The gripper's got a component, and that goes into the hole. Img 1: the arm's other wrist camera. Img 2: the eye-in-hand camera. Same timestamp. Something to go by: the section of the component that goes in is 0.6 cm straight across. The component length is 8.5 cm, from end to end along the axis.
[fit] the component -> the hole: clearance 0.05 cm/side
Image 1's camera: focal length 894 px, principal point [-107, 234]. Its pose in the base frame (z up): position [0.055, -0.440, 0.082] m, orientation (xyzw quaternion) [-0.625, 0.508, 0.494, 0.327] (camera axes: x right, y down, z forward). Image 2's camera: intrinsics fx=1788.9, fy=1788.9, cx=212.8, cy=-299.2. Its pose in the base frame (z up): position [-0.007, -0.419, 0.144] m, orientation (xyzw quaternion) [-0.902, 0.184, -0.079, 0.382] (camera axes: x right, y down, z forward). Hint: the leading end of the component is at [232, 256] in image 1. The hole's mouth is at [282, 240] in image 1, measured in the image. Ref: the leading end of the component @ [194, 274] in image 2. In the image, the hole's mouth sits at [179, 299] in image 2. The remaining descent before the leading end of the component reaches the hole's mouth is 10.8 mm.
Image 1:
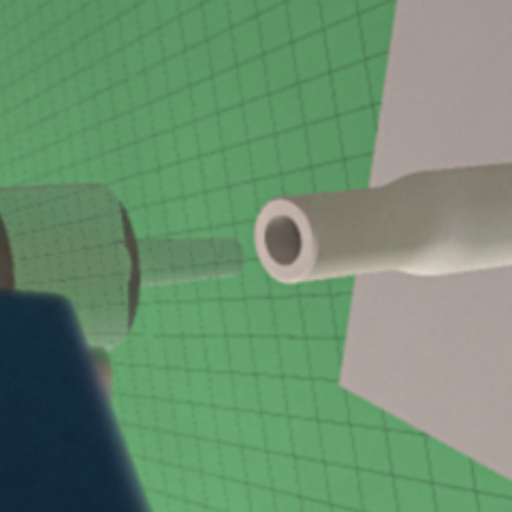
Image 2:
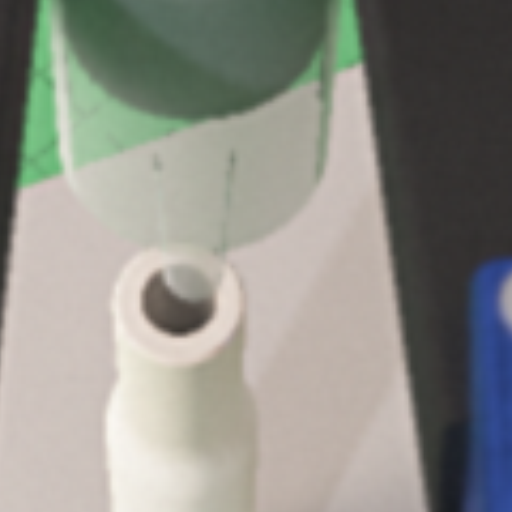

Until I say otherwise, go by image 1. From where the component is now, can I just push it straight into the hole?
Not yet. Swing the component's tail end 2 degrees down in the image, pivoting on its tip. Move the component 1.4 mm up in the image and 3.3 mm away from the camera. Then guide it straight in.
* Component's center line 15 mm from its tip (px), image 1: [126, 264]
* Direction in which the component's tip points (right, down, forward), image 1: [0.96, -0.05, 0.26]
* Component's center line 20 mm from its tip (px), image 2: [194, 128]
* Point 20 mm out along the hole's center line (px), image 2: [176, 177]
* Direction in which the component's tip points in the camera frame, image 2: [-0.01, 0.75, 0.66]
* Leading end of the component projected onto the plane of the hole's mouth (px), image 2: [194, 336]
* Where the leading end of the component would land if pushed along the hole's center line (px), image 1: [302, 248]
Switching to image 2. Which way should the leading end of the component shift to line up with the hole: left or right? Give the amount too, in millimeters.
1.3 mm left
